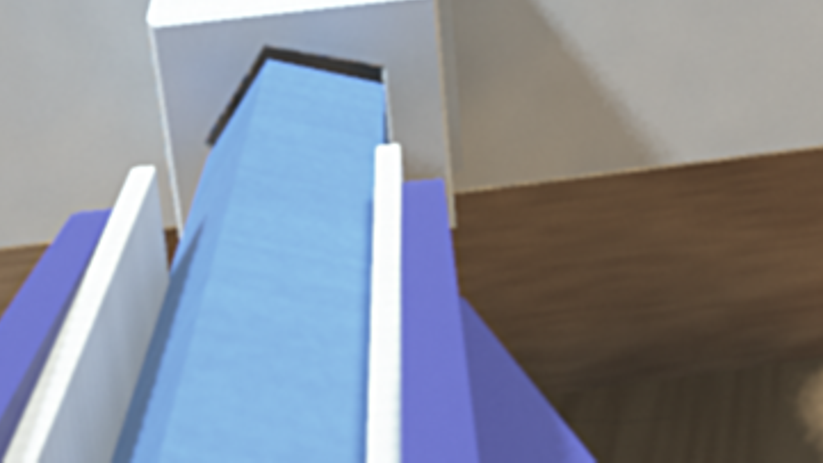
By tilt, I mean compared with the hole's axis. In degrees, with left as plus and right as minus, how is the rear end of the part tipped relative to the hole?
+4°
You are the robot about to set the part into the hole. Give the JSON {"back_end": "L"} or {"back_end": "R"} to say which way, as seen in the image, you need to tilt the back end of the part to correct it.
{"back_end": "R"}
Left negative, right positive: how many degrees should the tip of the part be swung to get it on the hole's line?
-4°
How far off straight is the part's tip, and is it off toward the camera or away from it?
7°, away from the camera
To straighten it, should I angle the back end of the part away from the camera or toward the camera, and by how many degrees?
Away from the camera, 7 degrees
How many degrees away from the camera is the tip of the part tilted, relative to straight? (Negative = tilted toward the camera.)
7°
